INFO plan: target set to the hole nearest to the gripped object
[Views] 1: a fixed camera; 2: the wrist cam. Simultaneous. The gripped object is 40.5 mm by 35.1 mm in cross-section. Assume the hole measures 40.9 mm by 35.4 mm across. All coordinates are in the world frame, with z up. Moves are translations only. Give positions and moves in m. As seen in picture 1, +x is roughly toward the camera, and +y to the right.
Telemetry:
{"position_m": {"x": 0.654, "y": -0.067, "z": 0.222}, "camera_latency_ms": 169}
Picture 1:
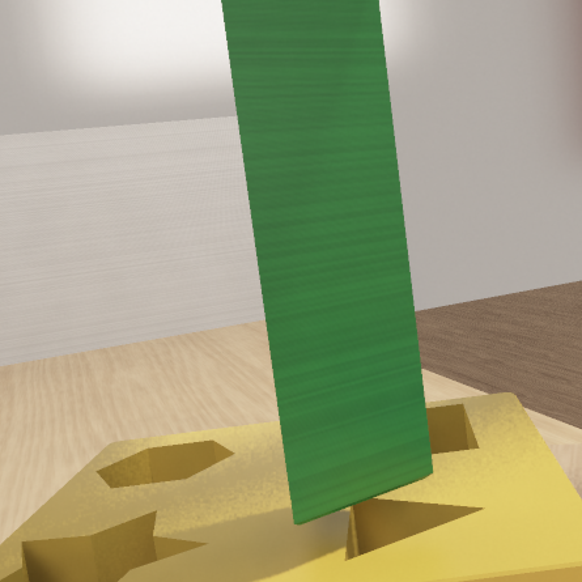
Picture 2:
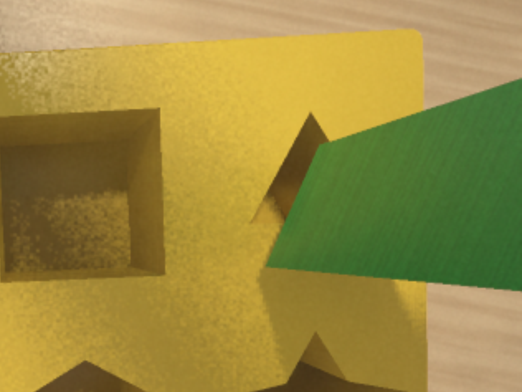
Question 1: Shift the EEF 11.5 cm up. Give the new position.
{"x": 0.654, "y": -0.067, "z": 0.337}

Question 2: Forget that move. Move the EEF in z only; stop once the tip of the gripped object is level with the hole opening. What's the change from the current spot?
{"x": 0.000, "y": 0.000, "z": -0.009}
